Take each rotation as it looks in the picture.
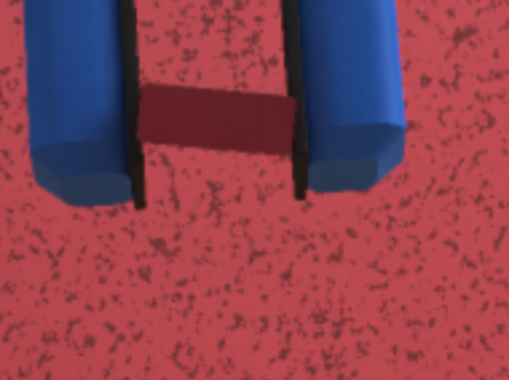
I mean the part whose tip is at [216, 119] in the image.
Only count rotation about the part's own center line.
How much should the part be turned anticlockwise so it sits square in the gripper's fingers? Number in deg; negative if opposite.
9
